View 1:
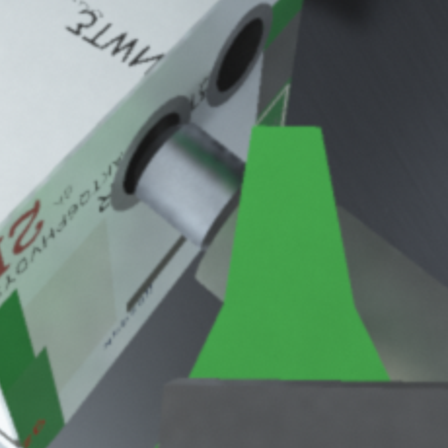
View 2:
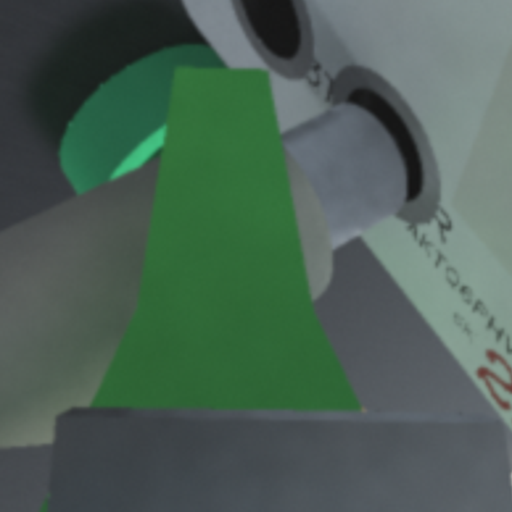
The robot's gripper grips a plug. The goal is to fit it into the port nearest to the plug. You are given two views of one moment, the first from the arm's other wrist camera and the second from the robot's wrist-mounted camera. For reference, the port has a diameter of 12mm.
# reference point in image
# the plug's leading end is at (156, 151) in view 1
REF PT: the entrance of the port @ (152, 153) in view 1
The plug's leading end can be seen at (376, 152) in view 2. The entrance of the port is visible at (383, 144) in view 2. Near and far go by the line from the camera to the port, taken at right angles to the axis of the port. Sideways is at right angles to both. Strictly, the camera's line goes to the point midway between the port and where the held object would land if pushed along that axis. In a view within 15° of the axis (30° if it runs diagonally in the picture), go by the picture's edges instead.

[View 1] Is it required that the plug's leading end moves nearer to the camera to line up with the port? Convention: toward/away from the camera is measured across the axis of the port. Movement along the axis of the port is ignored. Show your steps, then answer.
View 1: tip at (156, 151), port at (152, 153)
View 2: tip at (376, 152), port at (383, 144)
Let g be the gap along the axis, d the offset away from view 1's camera, and s the offset downward in view 1
s ≈ -0.4 mm
In view 1 it looks 0.4 mm out along the axis: 0.94 g + 0.35 d = 0.4
In view 2 it looks 0.4 mm across the axis (down is positive): -0.79 d + 0.62 s = 0.4
Solving: g = 0.7 mm, d = -0.8 mm
Final answer: No
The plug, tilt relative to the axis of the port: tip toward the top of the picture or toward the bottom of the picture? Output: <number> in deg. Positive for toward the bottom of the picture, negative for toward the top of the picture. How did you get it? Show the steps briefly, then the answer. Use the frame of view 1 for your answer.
Tip at (156, 151)
30 mm back along its center line: (346, 305)
If it were straight, that would be at (360, 279)
The difference has a component of 29.2 px toward the bottom of the picture
At about 8.81 px/mm, that's 29.2 / 8.81 = 3.3 mm
Its tail end leans asin(3.3 / 30) = 6° that way, so its tip points toward the top of the picture
Final answer: -6
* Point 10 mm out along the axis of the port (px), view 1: (215, 193)
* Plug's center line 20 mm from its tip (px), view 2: (217, 238)
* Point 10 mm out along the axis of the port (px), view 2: (301, 187)
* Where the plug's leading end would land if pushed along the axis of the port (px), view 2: (381, 149)
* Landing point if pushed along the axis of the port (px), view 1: (152, 149)
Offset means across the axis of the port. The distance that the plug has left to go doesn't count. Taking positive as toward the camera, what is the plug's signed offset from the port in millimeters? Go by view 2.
-0.9 mm
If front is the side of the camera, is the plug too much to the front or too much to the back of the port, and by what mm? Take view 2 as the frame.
Too much to the back, 0.9 mm.
